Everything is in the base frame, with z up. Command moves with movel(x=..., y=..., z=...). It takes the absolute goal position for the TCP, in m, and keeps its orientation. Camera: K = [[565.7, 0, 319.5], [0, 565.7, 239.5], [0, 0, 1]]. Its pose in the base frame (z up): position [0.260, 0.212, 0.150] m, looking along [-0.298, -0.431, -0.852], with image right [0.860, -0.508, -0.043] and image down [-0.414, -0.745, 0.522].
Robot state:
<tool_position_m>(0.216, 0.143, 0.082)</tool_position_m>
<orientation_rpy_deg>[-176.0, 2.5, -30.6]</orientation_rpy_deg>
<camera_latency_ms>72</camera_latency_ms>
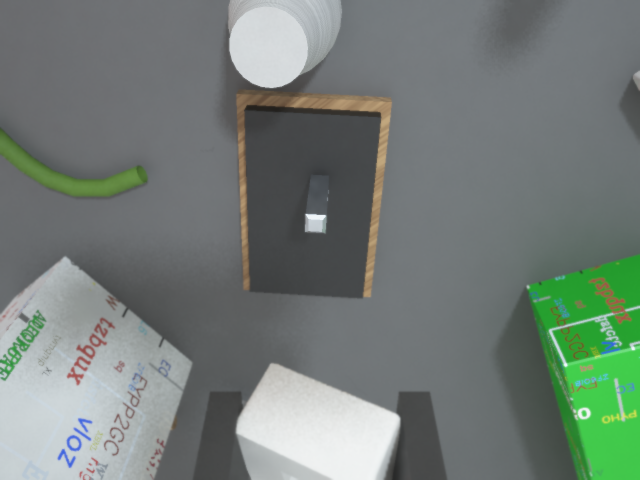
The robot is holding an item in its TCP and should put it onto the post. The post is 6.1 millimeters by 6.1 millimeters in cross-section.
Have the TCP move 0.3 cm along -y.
movel(x=0.216, y=0.140, z=0.082)

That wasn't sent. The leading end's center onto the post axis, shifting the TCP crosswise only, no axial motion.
movel(x=0.209, y=0.145, z=0.082)
